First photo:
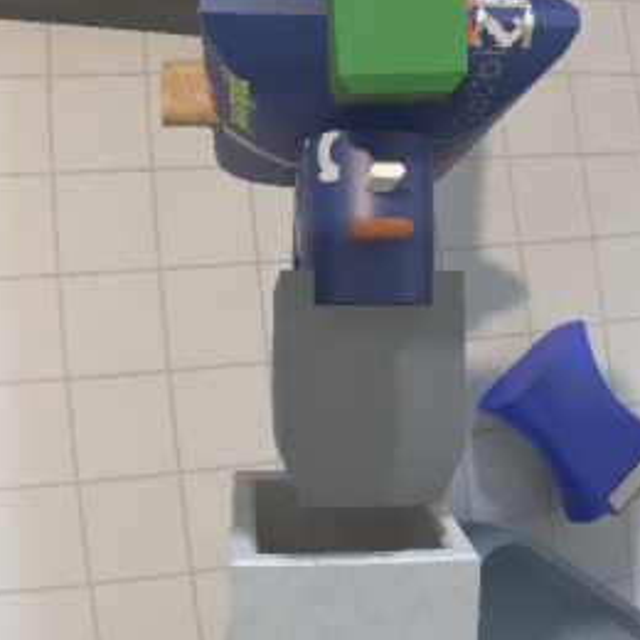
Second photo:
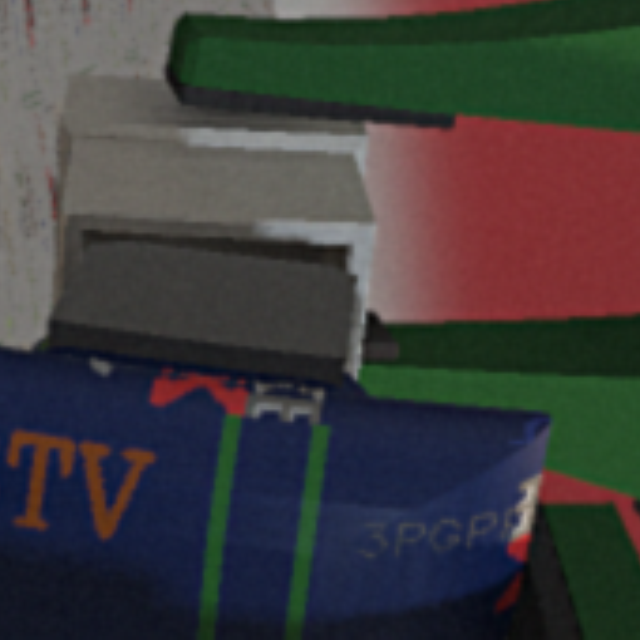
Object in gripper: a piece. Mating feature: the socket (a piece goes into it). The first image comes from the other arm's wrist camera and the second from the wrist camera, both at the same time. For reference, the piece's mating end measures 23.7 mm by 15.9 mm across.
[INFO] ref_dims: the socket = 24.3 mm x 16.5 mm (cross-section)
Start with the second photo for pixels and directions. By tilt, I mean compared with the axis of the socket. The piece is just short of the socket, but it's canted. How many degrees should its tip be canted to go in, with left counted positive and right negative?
+10°
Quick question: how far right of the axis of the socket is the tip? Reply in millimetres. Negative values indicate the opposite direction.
1.2
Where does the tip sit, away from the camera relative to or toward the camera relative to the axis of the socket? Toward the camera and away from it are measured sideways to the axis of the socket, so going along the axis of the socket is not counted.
toward
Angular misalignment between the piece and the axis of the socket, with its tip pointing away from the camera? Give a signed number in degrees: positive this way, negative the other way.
1
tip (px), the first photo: [359, 493]
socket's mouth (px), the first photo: [340, 508]
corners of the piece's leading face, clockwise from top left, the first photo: [290, 484], [407, 482], [440, 504], [300, 507]
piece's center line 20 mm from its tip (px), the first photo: [357, 288]
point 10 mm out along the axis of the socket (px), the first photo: [341, 409]
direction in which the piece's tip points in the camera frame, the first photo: [0.01, 0.98, -0.19]
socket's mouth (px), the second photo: [211, 319]
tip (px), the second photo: [224, 313]
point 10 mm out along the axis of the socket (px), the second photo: [214, 371]
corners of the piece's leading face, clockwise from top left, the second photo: [129, 241], [330, 265], [317, 381], [122, 356]
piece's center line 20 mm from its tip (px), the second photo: [189, 420]
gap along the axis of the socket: 1.8 mm
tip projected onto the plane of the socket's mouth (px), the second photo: [223, 304]
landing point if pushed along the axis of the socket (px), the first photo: [358, 511]
